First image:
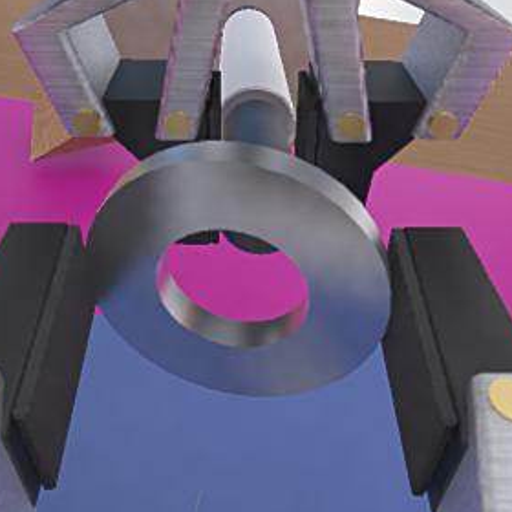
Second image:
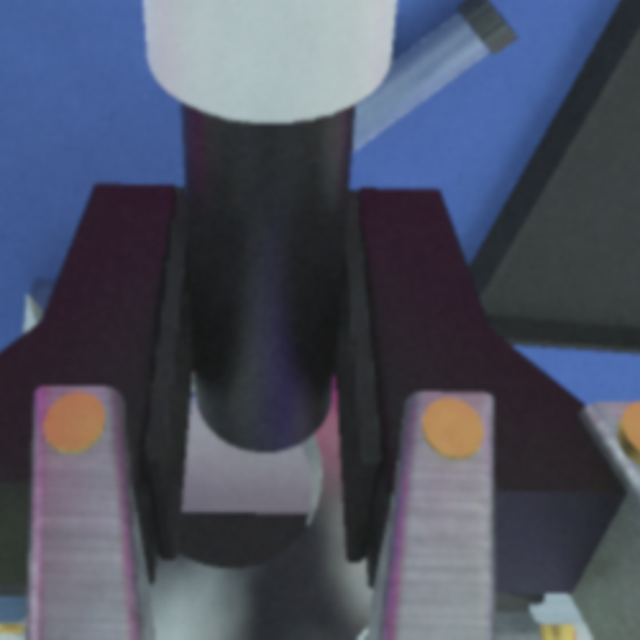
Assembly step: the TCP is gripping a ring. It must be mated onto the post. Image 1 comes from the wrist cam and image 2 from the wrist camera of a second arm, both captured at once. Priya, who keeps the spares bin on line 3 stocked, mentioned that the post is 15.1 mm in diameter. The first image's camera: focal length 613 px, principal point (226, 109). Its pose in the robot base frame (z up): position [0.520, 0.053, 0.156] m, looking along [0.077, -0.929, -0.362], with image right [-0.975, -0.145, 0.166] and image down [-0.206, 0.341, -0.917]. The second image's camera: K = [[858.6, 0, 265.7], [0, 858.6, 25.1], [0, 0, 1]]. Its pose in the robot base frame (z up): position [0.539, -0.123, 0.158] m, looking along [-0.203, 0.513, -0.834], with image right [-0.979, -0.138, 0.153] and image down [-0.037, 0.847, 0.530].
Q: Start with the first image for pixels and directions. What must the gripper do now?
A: Swing the ring's back end 11° right and 8° to the near side, pivoting on its leading end. Move the ring 4.2 mm right. Then push it straight on.
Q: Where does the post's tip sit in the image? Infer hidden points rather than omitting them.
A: (261, 223)
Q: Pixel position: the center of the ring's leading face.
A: (237, 266)
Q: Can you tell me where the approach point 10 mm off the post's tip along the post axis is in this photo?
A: (264, 256)
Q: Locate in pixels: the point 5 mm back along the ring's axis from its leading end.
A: (231, 290)
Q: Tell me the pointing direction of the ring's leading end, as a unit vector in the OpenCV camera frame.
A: [0.20, -0.46, 0.86]
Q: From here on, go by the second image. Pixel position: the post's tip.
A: (263, 399)
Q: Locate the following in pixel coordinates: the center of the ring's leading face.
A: (228, 460)
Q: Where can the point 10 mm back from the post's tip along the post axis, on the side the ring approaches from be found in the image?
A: (263, 453)
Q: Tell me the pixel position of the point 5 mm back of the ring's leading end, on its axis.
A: (221, 478)
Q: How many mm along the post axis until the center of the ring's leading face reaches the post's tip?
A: 12.2 mm
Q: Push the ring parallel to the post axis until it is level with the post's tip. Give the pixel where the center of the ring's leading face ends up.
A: (226, 395)
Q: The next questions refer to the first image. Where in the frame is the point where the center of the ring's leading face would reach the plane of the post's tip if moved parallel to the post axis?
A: (237, 225)
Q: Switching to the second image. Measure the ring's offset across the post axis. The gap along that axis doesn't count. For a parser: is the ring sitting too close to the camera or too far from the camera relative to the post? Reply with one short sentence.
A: It is too far from the camera.
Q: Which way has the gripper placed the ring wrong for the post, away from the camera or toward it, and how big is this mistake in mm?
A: Away from the camera, 0.6 mm.
